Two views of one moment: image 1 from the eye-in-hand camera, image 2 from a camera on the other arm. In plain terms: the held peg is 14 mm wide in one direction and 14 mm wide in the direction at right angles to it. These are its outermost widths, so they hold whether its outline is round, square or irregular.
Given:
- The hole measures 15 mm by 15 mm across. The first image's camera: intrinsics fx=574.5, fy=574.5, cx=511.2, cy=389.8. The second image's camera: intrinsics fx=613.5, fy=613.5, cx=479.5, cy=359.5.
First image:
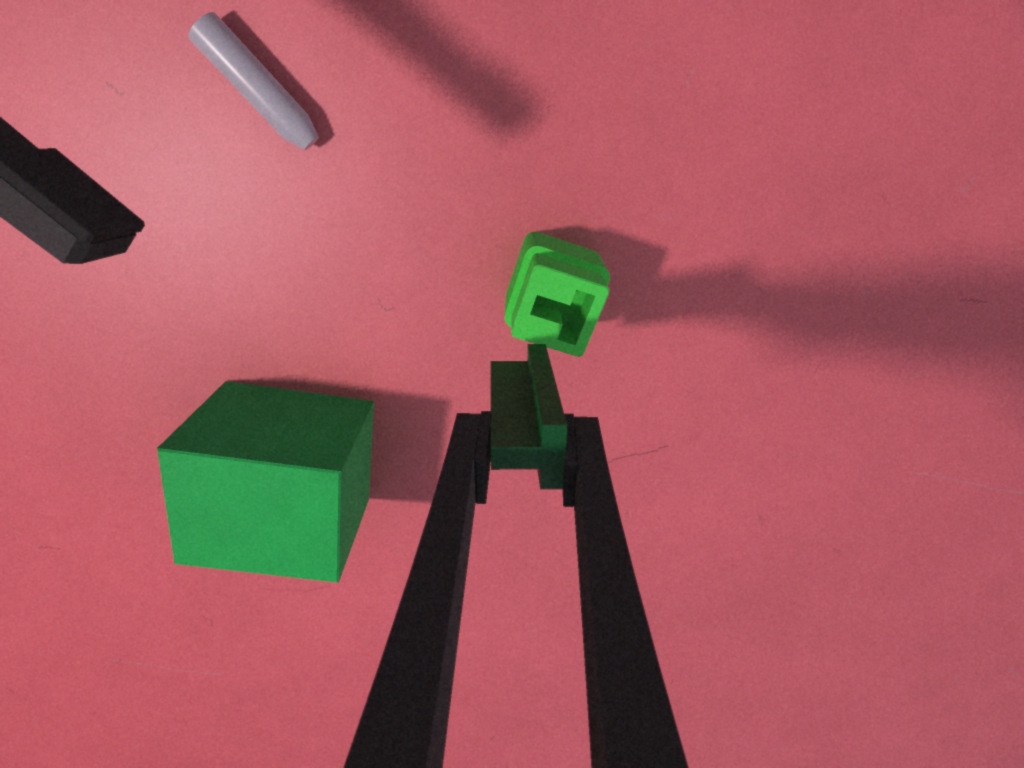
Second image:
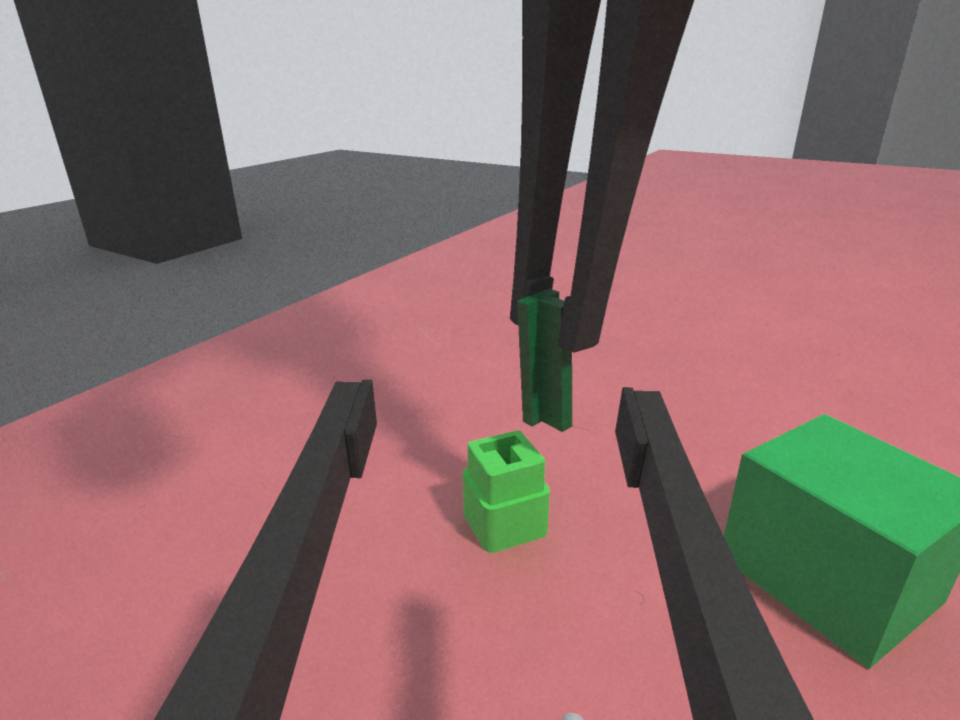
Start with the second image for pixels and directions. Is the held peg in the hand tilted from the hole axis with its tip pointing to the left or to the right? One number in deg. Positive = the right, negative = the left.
3.5
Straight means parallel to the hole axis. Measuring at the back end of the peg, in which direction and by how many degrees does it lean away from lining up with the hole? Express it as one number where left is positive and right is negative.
+3.5°
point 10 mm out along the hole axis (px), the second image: (505, 427)
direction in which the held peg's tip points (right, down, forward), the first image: [-0.04, -0.41, 0.91]
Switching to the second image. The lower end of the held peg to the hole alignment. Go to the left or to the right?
left
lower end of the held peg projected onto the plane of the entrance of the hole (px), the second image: (550, 453)
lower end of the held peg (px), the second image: (552, 421)
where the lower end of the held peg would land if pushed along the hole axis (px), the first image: (517, 349)
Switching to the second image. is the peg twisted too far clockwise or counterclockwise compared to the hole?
counterclockwise
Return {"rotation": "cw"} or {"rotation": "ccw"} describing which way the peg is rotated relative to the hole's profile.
{"rotation": "ccw"}
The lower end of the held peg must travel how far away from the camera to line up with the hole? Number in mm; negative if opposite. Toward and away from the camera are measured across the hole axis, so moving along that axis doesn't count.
0.2
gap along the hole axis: 13.1 mm
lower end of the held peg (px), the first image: (517, 369)
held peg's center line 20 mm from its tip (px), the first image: (521, 403)
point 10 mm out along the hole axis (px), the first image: (562, 326)
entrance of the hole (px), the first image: (559, 313)
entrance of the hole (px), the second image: (505, 451)
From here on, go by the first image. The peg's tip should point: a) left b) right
b
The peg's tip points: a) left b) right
a
